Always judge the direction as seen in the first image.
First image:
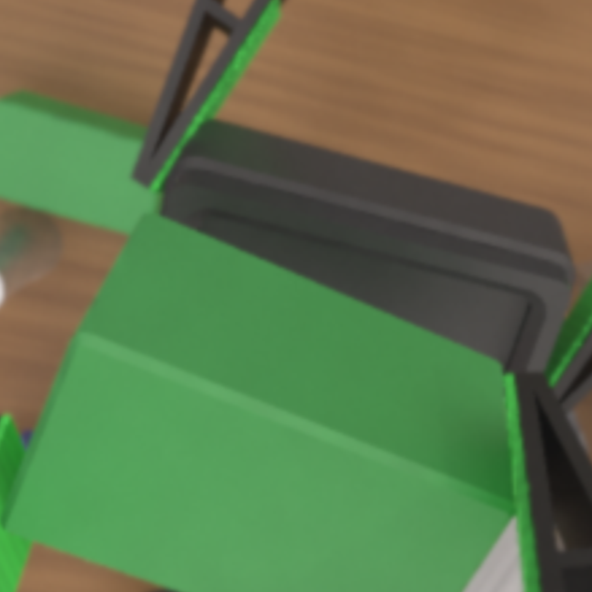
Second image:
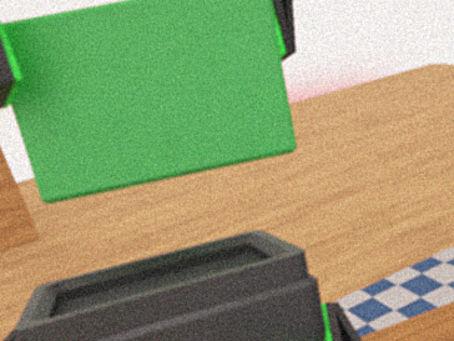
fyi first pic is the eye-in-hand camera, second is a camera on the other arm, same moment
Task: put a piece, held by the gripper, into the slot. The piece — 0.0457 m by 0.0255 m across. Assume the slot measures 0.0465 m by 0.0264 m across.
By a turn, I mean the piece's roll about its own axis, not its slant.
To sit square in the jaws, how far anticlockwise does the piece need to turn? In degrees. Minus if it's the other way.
32
